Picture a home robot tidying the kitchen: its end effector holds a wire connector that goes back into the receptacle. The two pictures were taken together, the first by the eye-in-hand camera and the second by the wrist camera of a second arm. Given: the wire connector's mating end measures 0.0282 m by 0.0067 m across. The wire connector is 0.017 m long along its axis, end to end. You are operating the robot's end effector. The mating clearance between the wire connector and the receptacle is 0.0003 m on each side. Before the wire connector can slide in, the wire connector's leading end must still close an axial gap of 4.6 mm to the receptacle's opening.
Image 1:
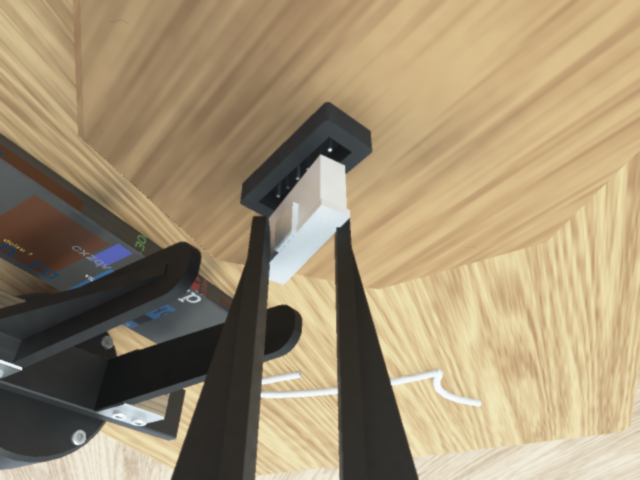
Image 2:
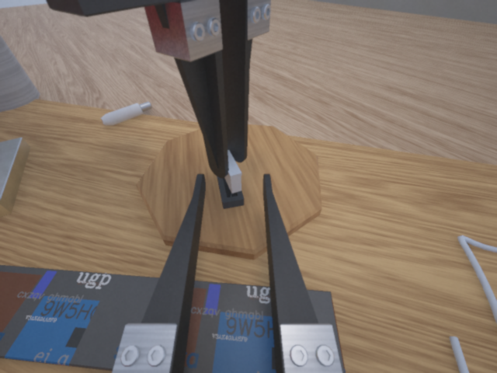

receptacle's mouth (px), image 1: (302, 178)
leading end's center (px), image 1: (302, 195)
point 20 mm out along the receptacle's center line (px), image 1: (301, 239)
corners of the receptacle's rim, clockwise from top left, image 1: (258, 201), (329, 136), (352, 152), (280, 213)
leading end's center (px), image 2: (230, 178)
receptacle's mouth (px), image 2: (228, 181)
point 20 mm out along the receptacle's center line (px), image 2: (226, 160)
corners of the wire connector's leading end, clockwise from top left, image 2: (219, 167), (228, 164), (241, 190), (232, 193)
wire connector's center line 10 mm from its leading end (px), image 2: (229, 167)
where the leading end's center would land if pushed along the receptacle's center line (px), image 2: (230, 182)
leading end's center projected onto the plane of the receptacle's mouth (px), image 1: (302, 182)
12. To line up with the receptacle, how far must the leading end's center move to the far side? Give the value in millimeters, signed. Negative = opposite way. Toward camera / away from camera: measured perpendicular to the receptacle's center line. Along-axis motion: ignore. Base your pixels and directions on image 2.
1.1
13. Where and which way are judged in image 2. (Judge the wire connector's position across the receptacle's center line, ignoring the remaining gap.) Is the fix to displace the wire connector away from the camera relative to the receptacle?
Yes
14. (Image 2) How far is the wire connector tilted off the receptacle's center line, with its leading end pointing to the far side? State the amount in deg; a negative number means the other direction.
0
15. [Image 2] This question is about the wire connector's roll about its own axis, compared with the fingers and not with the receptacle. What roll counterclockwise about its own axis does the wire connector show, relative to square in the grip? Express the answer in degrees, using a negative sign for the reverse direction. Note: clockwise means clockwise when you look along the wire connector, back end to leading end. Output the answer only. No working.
-31
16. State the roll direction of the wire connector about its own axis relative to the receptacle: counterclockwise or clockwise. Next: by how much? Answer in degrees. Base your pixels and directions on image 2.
9° counterclockwise
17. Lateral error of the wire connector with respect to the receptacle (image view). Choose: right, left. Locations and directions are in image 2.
Right
